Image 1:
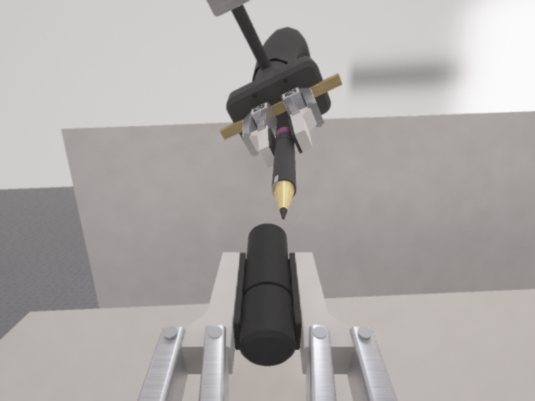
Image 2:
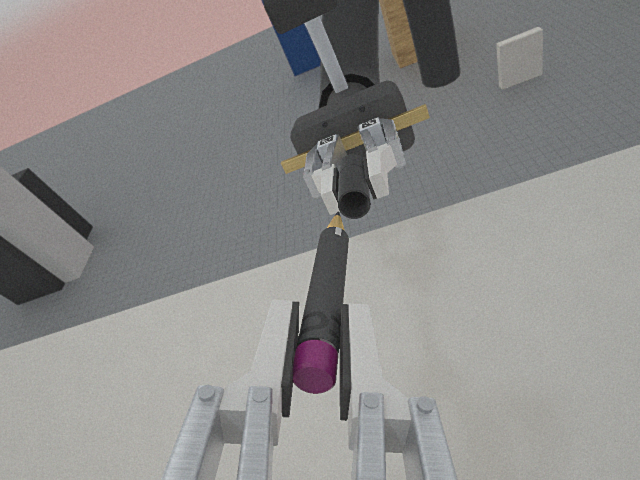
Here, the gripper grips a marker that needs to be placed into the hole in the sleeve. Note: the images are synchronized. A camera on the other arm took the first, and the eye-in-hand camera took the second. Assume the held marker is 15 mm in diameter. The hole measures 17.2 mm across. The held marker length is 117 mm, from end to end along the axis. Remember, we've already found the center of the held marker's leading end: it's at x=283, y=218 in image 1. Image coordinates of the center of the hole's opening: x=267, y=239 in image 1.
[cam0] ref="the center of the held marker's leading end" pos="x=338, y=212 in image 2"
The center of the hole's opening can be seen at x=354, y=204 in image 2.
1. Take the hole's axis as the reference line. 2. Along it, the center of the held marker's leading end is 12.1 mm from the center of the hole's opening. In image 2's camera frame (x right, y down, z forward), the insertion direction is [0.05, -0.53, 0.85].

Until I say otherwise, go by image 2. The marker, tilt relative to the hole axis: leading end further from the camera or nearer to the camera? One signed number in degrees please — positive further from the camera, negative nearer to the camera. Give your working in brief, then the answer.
Leading end at x=338, y=212
50 mm back along its center line: x=330, y=262
If it were straight, that would be at x=336, y=262
The difference has a component of 0.1 px further from the camera
At about 1.77 px/mm, that's 0.1 / 1.77 = 0.1 mm
Its back end leans asin(0.1 / 50) = 0° that way
Final answer: 0
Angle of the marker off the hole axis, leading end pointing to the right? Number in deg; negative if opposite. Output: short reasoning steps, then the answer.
Leading end at x=338, y=212
50 mm back along its center line: x=330, y=262
If it were straight, that would be at x=336, y=262
The difference has a component of 5.9 px to the left
At about 2.15 px/mm, that's 5.9 / 2.15 = 2.7 mm
Its back end leans asin(2.7 / 50) = 3° that way, so its leading end points to the right
Final answer: +3
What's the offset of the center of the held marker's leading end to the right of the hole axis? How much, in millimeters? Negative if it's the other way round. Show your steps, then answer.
Leading end at x=338, y=212, hole at x=354, y=204
Gap along the axis ≈ 12.1 mm
Pushed straight in, it lands at x=338, y=203
Its miss has a component of 15.7 px to the left
Scale that way ≈ 1.68 px/mm
Offset = 15.7 / 1.68 = 9.3 mm
Final answer: -9.3
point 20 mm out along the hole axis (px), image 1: x=267, y=216
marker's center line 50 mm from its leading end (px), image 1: x=284, y=173
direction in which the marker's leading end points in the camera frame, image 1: [-0.05, 0.54, -0.84]
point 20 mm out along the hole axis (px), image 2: x=354, y=220
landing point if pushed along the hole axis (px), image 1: x=284, y=232
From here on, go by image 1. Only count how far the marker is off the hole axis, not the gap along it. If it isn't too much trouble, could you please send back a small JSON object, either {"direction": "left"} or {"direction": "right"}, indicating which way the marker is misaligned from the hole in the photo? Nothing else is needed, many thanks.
{"direction": "right"}
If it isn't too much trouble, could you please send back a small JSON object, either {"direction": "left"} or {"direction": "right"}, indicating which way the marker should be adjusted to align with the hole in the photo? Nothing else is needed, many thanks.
{"direction": "left"}
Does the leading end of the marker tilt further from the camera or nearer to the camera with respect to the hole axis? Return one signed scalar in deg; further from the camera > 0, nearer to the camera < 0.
+1
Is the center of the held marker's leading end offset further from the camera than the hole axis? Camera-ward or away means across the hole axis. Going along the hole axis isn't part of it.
no
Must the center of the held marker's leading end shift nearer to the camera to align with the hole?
no
